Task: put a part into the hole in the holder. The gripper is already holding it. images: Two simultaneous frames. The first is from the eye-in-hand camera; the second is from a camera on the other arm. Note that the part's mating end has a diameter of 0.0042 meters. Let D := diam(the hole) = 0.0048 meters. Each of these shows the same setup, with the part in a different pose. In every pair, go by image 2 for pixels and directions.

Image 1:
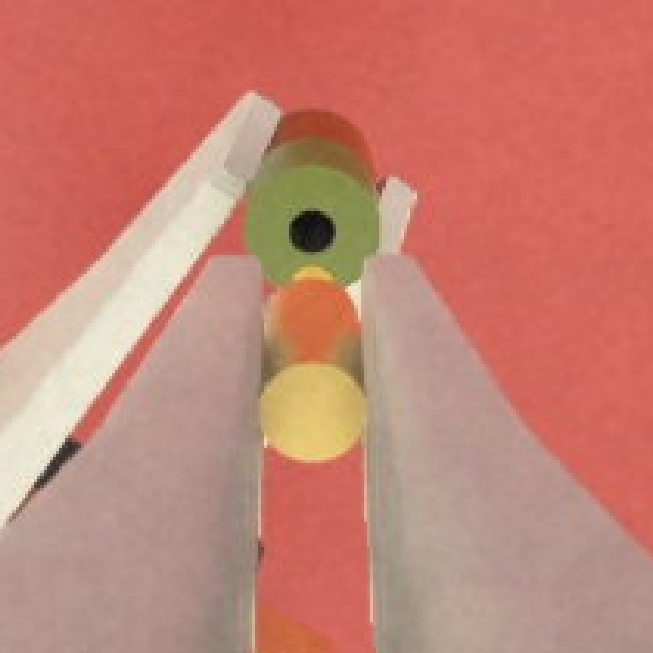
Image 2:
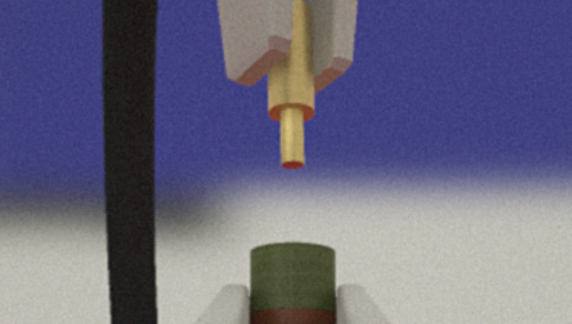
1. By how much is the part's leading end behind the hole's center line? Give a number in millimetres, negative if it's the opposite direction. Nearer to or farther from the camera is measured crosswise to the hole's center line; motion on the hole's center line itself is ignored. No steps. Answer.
0
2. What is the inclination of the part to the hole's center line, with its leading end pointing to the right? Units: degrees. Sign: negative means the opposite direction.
1
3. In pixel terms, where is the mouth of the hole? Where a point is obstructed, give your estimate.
[292, 252]
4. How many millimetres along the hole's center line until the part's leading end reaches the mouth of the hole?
16 mm

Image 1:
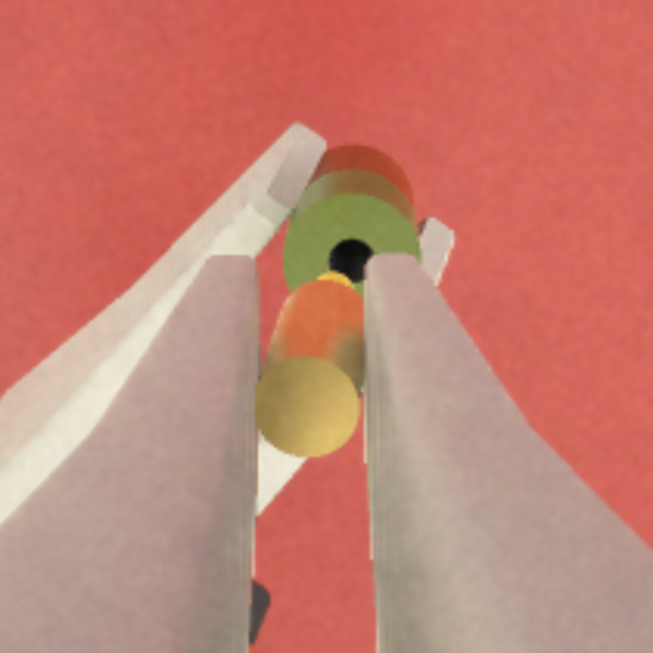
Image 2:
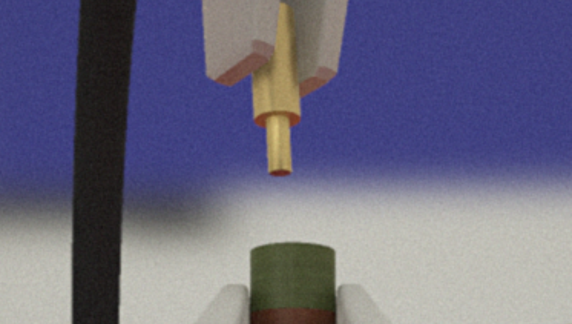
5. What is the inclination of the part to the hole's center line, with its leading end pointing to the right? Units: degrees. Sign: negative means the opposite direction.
3
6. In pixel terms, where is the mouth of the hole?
[292, 252]
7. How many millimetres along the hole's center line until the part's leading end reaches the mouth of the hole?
15 mm

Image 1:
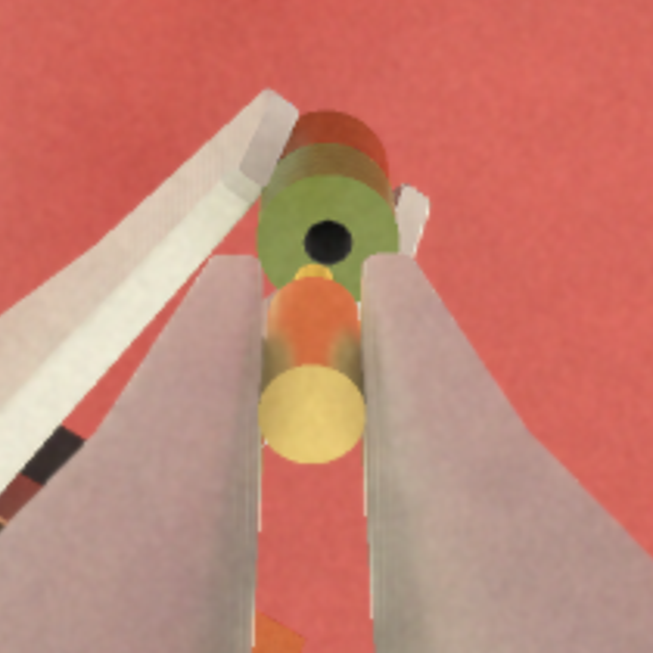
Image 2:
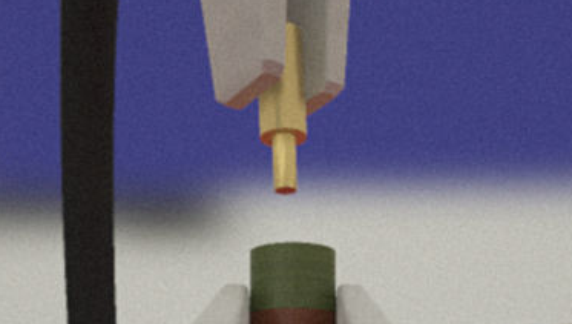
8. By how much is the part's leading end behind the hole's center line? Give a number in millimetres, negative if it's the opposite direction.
-1
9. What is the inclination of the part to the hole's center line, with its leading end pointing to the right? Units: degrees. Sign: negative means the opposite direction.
2
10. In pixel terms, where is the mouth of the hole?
[292, 252]
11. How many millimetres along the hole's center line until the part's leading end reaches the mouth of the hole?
11 mm

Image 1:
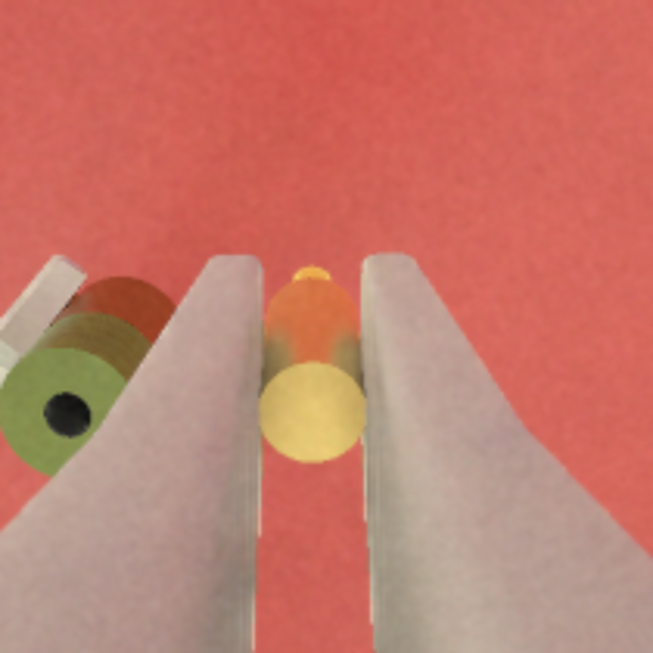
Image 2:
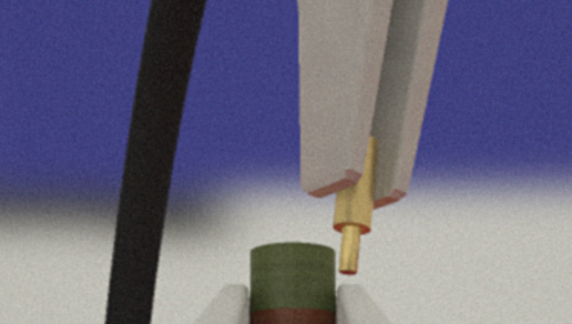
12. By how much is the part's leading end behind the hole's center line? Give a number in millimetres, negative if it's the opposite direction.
29
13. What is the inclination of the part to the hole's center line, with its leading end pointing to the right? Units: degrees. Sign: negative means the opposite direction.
-6
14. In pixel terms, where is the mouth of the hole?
[292, 252]
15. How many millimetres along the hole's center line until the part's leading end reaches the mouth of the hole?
2 mm

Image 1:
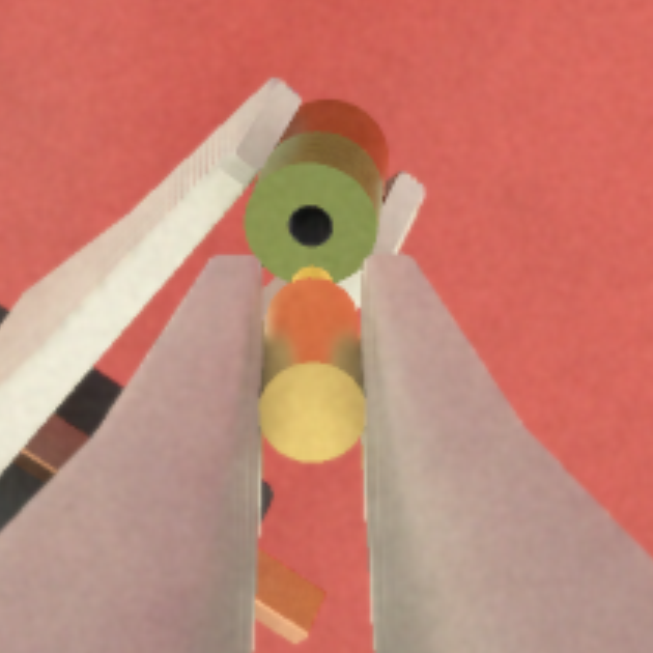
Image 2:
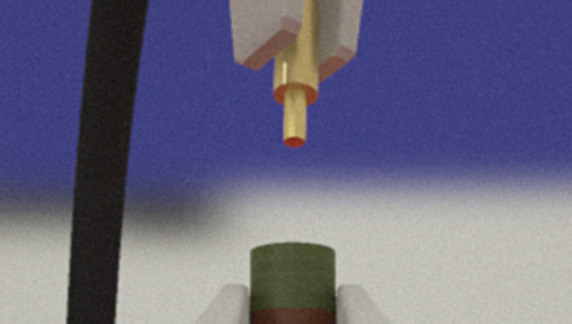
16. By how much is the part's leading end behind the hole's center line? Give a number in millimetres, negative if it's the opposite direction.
4
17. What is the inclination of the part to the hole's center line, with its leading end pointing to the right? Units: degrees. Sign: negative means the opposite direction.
-1
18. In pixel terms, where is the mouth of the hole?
[292, 252]
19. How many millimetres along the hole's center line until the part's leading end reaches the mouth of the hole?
22 mm
